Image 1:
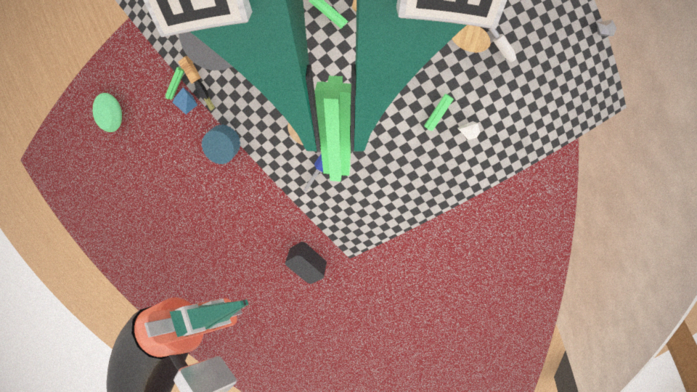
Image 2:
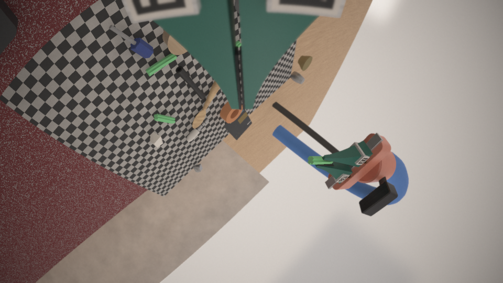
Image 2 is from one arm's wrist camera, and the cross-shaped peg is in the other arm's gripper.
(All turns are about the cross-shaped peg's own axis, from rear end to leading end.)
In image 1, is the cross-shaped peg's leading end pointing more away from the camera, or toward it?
away
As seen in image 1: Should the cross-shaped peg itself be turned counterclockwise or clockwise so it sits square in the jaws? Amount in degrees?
6° counterclockwise
